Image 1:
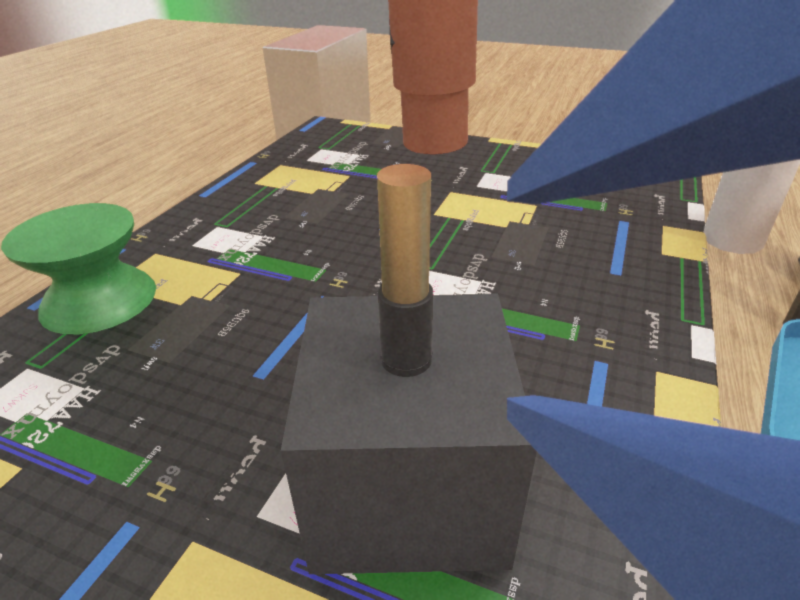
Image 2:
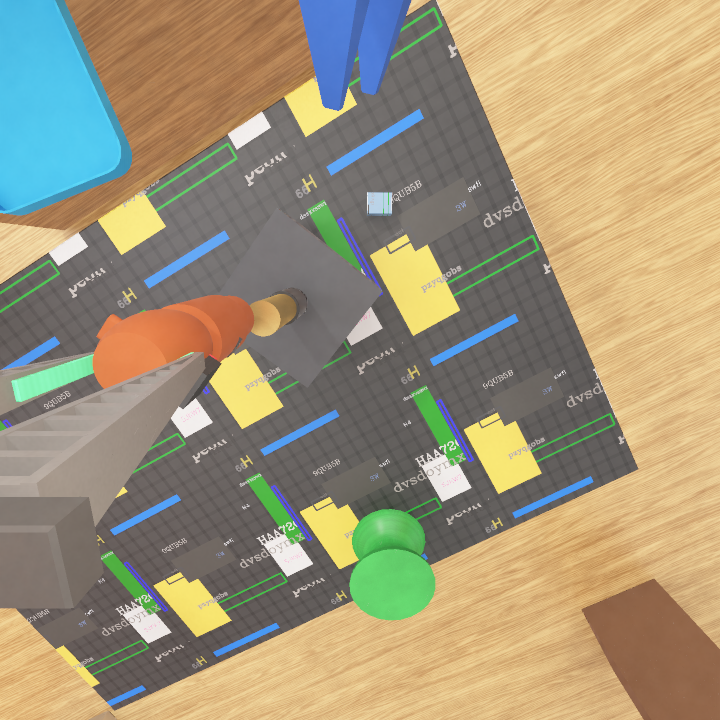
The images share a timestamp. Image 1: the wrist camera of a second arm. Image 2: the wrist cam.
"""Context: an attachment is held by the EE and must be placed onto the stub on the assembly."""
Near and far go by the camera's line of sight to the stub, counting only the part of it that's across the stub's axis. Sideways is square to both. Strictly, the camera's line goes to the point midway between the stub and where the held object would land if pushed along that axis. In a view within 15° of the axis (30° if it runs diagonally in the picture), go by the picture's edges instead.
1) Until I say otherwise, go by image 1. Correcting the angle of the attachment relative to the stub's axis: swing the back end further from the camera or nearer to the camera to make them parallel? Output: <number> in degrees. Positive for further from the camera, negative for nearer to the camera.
1
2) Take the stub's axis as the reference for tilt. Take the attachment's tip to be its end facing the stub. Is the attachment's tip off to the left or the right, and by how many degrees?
The right, 2°
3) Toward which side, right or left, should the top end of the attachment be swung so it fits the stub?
right
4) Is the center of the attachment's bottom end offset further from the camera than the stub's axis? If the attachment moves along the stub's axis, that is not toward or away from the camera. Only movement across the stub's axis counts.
yes
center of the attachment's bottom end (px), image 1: [435, 141]
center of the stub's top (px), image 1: [404, 174]
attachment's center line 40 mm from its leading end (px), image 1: [433, 38]
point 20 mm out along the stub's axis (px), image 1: [403, 127]
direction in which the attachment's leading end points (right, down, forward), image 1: [0.06, 0.79, 0.61]
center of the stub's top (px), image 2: [262, 318]
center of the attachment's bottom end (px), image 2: [231, 318]
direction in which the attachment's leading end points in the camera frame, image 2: [-0.04, -0.25, 0.97]
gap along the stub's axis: 11 mm
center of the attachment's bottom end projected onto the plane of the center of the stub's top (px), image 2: [237, 315]
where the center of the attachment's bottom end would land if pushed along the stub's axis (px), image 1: [434, 166]
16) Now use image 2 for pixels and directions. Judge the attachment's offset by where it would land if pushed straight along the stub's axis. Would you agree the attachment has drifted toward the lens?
No
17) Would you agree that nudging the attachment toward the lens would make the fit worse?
No
